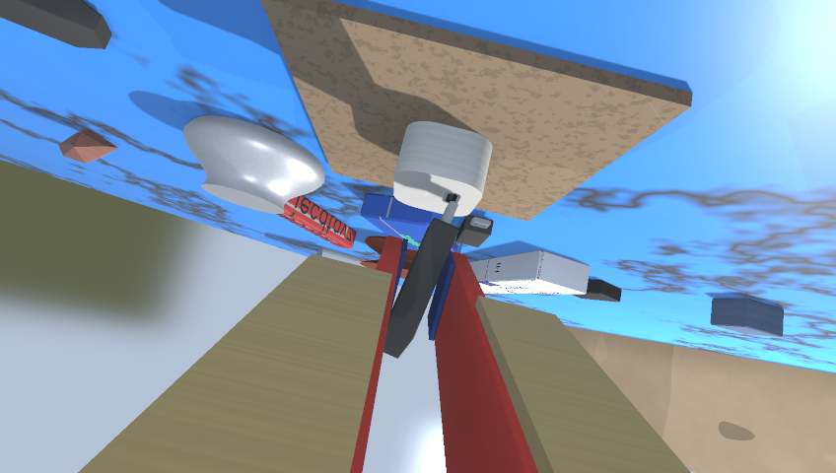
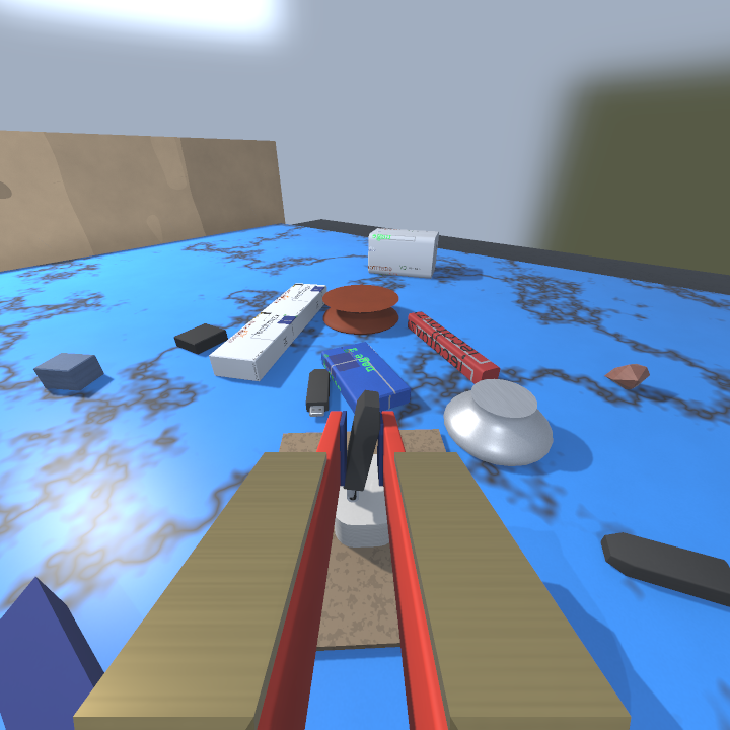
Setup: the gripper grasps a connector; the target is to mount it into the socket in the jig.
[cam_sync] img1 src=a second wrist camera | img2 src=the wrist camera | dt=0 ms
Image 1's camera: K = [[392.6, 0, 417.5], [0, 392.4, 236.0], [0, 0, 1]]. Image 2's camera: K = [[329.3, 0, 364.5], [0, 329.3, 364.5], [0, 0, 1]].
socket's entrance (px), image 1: x=451, y=198
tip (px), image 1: x=452, y=205
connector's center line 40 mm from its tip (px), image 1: x=394, y=339
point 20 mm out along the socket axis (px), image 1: x=435, y=265
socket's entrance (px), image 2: x=352, y=490
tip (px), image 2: x=350, y=488
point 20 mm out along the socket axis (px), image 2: x=351, y=454
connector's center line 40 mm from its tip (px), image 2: x=369, y=407
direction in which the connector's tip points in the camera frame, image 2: [-0.17, 0.84, 0.52]
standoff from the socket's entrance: 2 mm
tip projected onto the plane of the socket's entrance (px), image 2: x=351, y=492
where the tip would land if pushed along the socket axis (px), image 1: x=454, y=198
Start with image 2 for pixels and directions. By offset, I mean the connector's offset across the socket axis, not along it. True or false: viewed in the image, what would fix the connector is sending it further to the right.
True
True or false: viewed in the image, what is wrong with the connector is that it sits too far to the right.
False
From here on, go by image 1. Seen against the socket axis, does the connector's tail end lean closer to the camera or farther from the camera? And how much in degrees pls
closer, 1°
